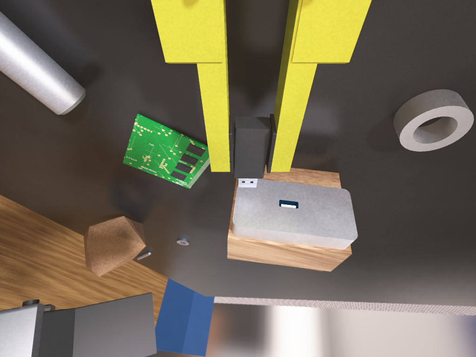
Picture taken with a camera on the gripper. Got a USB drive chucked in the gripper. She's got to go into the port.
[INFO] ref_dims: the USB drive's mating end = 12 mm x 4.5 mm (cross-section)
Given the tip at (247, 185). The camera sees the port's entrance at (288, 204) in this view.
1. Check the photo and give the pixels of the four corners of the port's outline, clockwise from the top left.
(279, 199), (298, 201), (298, 208), (279, 206)
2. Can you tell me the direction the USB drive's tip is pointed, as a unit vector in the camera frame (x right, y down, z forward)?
[-0.03, 0.66, 0.75]
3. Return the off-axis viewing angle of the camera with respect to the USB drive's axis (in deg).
40
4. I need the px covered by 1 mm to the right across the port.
1.5
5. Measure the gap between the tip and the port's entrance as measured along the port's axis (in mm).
8.0
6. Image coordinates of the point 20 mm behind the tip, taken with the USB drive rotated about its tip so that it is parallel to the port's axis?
(249, 165)
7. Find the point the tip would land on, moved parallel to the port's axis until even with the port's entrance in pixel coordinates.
(246, 191)
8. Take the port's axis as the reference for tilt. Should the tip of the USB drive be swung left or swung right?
It should be swung left.
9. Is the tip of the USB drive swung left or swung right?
It's swung right.
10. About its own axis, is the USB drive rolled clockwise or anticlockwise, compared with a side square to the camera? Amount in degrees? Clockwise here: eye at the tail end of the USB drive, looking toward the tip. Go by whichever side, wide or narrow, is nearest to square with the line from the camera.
6° anticlockwise
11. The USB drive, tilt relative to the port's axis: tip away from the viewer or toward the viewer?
Toward
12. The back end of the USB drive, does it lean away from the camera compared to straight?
Yes
